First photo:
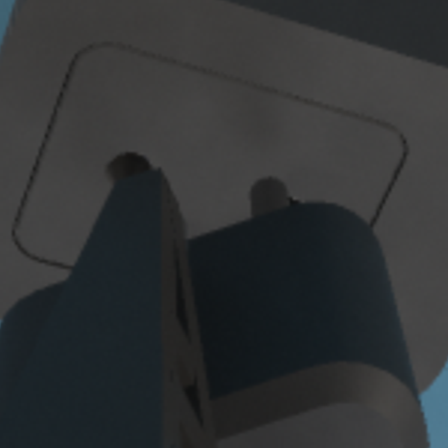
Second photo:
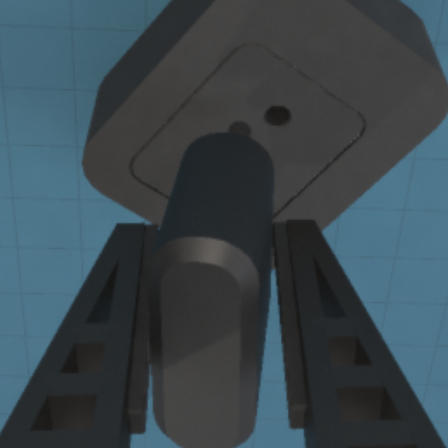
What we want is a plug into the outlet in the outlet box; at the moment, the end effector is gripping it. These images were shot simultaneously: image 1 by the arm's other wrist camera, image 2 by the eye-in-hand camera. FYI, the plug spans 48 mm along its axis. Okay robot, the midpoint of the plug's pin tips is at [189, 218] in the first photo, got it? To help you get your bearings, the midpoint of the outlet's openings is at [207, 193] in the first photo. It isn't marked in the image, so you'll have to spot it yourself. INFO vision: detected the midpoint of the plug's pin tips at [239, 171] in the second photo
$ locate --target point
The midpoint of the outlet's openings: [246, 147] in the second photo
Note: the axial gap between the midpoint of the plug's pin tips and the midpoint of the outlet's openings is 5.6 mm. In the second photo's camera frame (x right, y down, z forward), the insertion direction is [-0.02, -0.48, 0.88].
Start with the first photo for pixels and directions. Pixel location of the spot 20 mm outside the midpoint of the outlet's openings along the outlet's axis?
[204, 310]
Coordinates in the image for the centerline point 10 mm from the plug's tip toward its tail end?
[190, 265]
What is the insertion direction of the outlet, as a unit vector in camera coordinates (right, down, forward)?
[-0.02, -0.45, 0.89]
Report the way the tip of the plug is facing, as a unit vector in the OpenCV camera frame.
[-0.05, -0.31, 0.95]
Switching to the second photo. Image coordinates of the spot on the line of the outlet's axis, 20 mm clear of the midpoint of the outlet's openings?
[248, 217]
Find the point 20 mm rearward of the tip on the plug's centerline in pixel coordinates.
[226, 238]
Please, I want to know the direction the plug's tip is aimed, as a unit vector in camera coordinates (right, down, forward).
[0.10, -0.40, 0.91]
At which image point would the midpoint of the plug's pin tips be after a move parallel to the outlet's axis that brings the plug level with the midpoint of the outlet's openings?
[239, 153]
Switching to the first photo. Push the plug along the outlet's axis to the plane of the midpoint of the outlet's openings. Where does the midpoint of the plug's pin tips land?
[191, 188]
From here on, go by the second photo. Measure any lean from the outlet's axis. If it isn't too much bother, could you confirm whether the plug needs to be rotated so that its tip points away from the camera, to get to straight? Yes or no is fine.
No
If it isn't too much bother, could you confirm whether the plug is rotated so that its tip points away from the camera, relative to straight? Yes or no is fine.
Yes
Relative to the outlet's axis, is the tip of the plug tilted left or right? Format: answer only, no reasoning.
Right
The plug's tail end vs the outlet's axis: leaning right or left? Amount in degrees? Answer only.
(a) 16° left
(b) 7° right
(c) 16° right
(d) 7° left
d
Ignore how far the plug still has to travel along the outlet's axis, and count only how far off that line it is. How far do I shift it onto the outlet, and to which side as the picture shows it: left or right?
1 mm to the right
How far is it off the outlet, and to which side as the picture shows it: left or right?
1 mm to the left
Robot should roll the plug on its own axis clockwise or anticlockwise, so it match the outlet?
clockwise
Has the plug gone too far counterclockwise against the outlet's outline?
Yes
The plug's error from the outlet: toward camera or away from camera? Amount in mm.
Away from camera, 2 mm.
